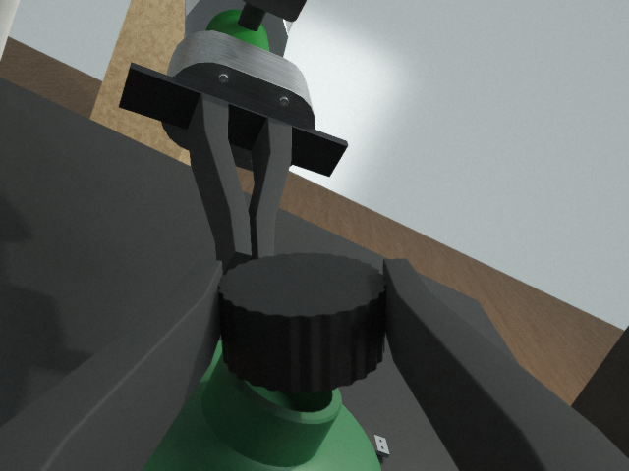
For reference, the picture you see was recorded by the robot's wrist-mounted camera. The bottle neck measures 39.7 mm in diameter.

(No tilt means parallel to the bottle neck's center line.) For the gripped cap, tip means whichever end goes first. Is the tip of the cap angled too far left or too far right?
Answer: Too far right
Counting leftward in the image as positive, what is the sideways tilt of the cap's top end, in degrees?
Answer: 25°
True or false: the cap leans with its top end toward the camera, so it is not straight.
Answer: True
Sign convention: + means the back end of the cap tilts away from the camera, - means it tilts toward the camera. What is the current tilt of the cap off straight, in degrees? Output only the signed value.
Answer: -6
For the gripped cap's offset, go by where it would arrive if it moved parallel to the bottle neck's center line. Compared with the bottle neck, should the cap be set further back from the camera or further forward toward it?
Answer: Further back
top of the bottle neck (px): (284, 374)
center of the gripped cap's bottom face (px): (303, 347)
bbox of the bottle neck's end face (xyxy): [225, 336, 340, 419]
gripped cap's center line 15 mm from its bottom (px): (302, 298)
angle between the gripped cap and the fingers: 90 degrees
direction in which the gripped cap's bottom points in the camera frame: [0.01, 0.95, 0.30]
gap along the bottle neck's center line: 0.0147 m
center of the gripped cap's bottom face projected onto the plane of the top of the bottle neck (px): (281, 388)
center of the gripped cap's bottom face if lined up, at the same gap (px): (305, 334)
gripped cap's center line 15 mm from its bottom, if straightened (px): (326, 303)
